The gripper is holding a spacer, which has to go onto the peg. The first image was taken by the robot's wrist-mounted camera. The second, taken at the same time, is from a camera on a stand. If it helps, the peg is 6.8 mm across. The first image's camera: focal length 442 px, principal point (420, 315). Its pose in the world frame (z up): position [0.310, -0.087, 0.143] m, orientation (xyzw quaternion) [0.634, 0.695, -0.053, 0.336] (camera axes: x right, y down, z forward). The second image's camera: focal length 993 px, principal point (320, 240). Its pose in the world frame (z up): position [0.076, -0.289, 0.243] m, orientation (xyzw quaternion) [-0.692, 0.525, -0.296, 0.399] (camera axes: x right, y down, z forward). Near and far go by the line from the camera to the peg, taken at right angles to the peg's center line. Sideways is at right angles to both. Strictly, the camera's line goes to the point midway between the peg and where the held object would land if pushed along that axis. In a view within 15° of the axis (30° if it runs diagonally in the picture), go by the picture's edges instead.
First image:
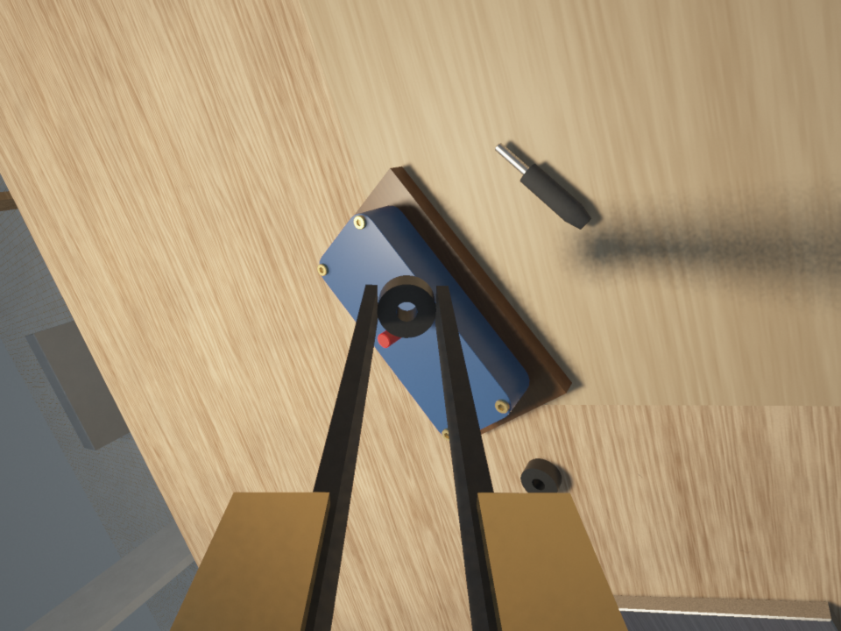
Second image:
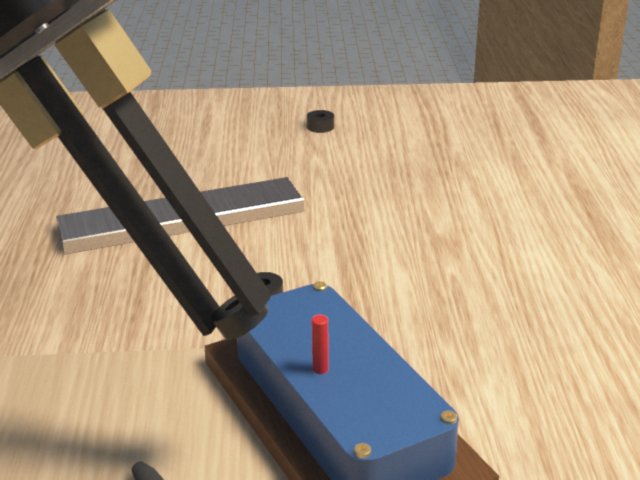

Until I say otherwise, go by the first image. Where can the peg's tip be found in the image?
(383, 341)
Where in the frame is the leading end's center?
(406, 301)
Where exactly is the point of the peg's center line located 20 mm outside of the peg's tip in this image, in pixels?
(353, 361)
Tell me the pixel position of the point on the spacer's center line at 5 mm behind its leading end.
(406, 306)
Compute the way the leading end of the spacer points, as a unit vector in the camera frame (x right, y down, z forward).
[-0.02, -0.42, 0.91]
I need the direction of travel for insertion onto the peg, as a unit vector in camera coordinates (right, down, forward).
[0.53, -0.35, 0.77]
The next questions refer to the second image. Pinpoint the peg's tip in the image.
(319, 318)
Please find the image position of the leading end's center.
(246, 323)
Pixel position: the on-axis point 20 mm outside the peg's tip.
(319, 277)
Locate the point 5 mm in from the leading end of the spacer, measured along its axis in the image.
(239, 313)
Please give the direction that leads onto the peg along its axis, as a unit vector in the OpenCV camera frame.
[0.01, 0.86, 0.51]
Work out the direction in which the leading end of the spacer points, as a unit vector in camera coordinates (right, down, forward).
[0.53, 0.80, 0.27]
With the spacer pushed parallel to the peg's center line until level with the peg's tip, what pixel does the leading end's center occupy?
(248, 348)
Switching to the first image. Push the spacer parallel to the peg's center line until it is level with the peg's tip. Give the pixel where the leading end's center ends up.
(424, 291)
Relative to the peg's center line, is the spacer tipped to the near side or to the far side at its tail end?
near side
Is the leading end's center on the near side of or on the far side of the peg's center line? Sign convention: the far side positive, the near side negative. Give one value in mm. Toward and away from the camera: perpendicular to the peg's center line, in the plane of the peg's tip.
-33.5
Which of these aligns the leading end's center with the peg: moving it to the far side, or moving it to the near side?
far side
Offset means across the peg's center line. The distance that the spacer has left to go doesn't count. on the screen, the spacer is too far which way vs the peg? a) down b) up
b
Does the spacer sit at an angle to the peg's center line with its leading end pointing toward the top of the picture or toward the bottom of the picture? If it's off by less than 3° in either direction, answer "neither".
up
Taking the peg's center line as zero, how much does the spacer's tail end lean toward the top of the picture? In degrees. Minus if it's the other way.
-20
